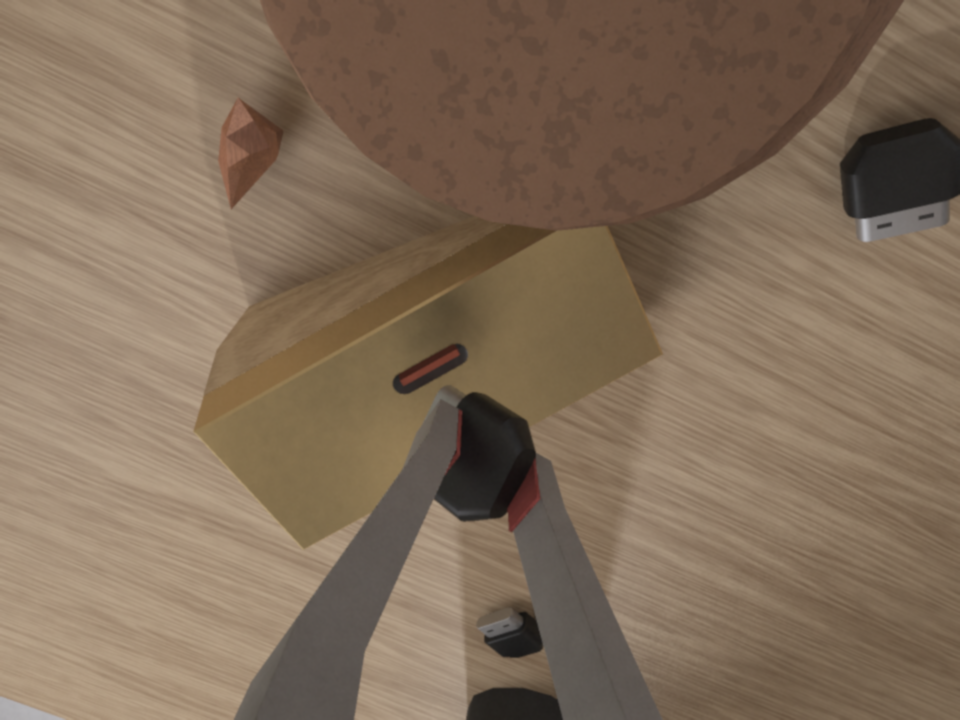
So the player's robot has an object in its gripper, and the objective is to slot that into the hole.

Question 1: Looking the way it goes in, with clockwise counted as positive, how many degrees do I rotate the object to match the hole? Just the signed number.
+29
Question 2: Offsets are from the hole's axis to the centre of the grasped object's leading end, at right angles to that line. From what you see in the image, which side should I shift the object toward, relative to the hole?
The right
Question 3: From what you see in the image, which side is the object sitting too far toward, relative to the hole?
The left
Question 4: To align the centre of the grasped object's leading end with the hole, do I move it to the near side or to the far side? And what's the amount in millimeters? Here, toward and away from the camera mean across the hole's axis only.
1 mm to the near side
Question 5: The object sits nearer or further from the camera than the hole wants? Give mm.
Further, 1 mm.
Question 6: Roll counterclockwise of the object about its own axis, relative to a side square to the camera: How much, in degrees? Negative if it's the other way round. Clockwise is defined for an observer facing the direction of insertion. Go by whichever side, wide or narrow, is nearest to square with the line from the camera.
17
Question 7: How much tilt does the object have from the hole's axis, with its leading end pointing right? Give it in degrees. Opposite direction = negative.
-32
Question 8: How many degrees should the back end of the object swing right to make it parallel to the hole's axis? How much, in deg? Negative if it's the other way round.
-32
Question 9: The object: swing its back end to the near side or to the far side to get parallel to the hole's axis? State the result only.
near side
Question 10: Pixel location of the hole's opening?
[430, 369]
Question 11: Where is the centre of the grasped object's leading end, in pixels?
[430, 425]
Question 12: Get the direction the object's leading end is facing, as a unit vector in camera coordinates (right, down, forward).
[-0.70, -0.42, 0.58]
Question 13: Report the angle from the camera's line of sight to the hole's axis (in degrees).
29
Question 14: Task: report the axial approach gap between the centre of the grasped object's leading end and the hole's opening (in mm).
25
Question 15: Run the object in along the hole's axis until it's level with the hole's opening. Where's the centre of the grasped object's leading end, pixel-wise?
[419, 376]
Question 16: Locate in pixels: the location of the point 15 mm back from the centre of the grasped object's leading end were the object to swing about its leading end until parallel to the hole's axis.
[438, 460]
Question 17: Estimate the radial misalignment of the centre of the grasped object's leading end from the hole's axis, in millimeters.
4
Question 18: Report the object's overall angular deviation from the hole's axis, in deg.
35
